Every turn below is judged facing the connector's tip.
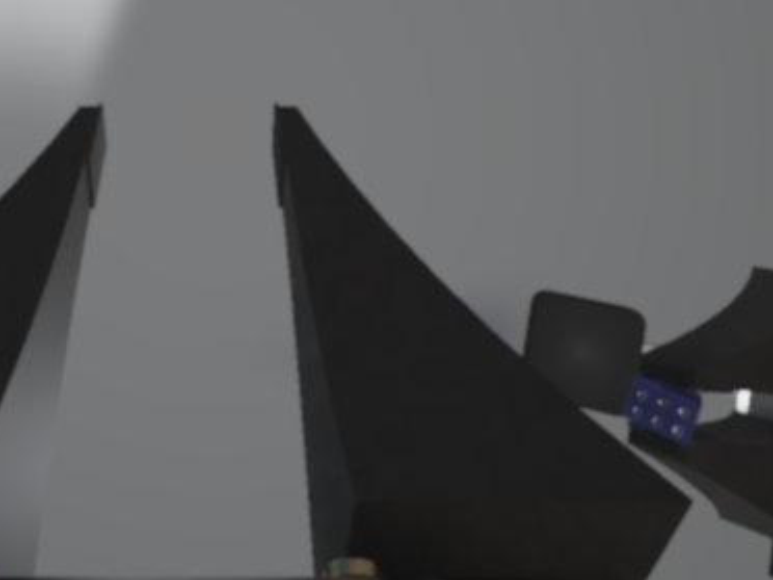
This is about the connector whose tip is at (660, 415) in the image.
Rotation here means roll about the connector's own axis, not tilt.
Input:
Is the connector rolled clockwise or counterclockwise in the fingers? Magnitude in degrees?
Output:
Clockwise, 9 degrees
